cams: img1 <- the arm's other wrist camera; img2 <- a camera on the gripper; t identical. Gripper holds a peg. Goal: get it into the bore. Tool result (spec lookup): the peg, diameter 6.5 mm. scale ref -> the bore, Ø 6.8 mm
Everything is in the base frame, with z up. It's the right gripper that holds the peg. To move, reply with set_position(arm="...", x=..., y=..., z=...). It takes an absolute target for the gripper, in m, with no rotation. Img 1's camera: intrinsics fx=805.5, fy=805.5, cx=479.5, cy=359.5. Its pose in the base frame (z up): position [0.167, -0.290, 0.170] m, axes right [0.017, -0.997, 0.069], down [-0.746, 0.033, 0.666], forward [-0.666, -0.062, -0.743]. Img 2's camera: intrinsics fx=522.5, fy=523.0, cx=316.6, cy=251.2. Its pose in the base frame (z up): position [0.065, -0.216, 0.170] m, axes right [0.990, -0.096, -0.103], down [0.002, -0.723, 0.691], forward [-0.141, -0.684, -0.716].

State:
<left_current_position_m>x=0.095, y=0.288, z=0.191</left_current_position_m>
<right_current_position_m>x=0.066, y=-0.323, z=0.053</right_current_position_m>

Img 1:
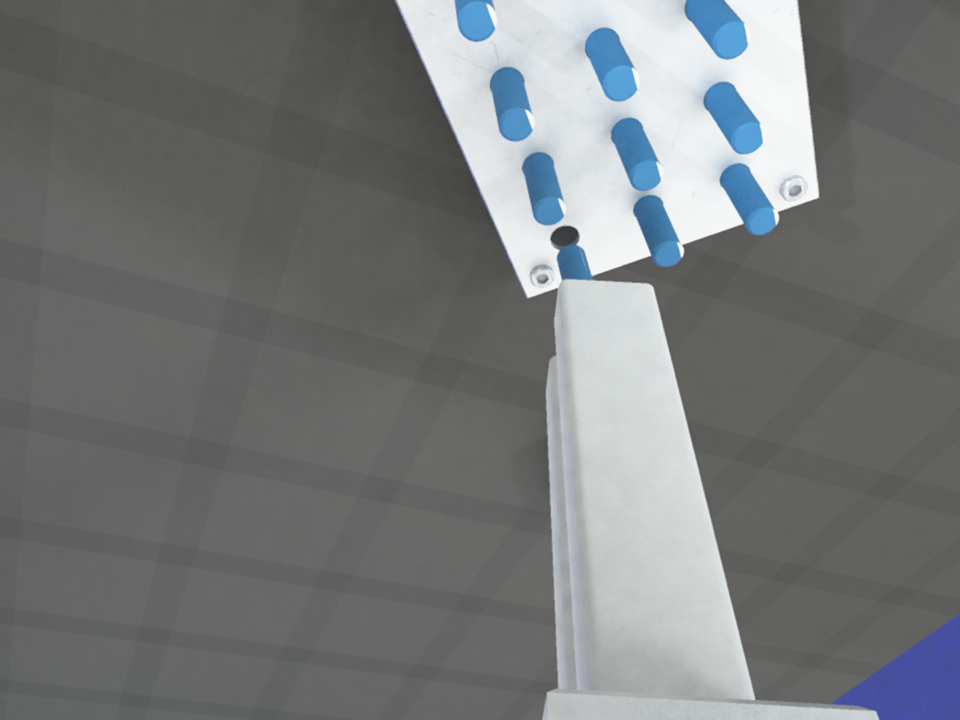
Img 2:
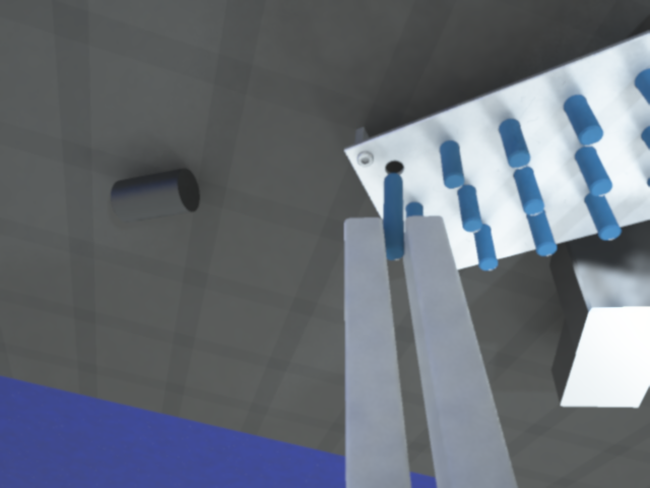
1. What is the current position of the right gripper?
x=0.066, y=-0.323, z=0.053
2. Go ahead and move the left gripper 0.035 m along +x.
set_position(arm="left", x=0.130, y=0.288, z=0.191)
